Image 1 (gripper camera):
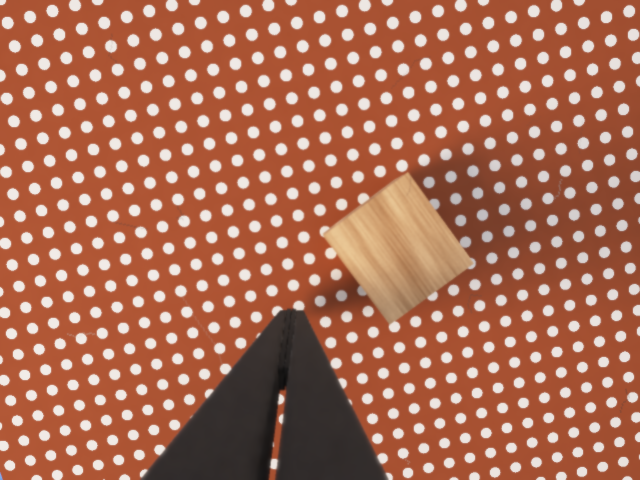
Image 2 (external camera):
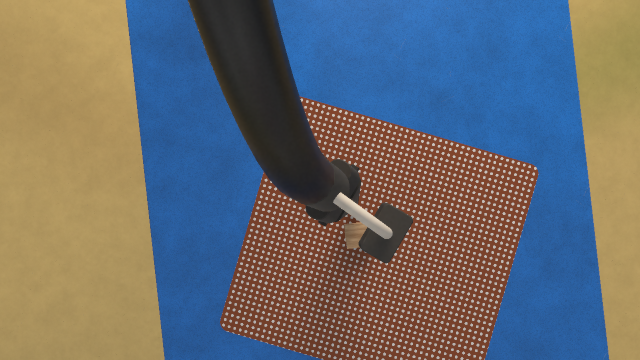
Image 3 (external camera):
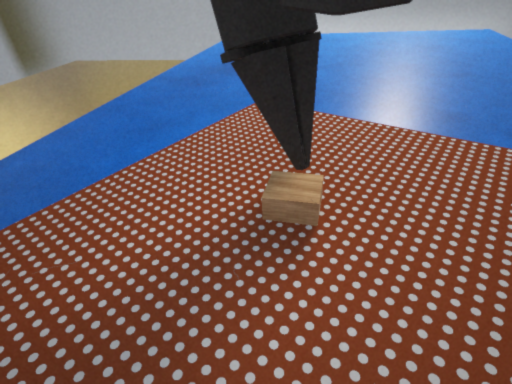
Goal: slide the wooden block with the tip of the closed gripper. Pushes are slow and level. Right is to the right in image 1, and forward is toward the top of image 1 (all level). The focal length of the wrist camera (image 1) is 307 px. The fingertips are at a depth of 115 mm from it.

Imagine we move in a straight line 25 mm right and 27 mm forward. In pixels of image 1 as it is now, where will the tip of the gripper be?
(358, 245)

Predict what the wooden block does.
It slides, and turns clockwise by about 10° (seen from above).
